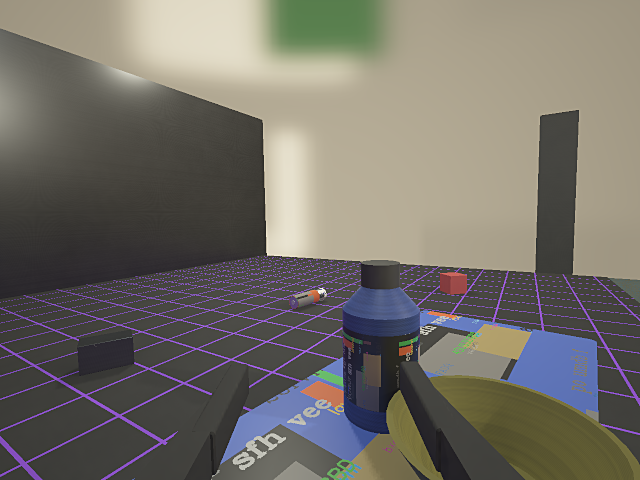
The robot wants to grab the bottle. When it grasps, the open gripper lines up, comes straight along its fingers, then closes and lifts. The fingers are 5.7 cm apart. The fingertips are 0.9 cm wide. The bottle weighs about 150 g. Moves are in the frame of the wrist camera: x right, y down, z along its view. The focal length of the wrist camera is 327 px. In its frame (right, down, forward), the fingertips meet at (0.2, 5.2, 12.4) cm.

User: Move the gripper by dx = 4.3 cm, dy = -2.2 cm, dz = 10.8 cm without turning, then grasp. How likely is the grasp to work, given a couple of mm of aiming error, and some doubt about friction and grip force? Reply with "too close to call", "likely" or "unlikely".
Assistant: too close to call

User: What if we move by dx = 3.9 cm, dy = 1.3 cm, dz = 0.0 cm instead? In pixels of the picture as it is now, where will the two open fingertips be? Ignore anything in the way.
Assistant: (352, 412) and (503, 410)

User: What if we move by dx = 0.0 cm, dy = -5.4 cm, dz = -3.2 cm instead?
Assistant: (224, 235) and (428, 231)

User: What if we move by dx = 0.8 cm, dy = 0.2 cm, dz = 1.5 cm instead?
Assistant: (274, 367) and (409, 365)

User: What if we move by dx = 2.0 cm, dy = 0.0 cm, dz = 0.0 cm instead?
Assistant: (303, 378) and (454, 376)

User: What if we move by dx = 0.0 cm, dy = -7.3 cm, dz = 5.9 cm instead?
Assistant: (271, 203) and (374, 201)

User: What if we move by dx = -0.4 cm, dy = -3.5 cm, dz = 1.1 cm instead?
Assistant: (244, 283) and (382, 281)

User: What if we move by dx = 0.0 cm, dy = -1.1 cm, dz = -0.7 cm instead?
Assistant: (244, 357) and (404, 354)

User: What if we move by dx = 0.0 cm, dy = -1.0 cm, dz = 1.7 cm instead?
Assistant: (257, 338) and (390, 335)
